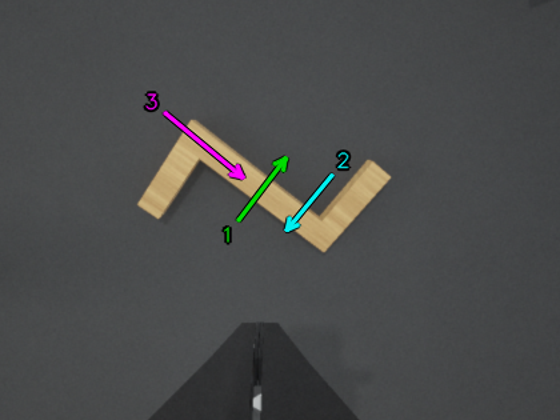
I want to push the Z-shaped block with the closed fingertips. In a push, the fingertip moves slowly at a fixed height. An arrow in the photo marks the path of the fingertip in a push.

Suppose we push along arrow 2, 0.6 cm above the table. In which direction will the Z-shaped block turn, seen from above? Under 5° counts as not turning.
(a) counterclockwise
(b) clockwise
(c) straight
b
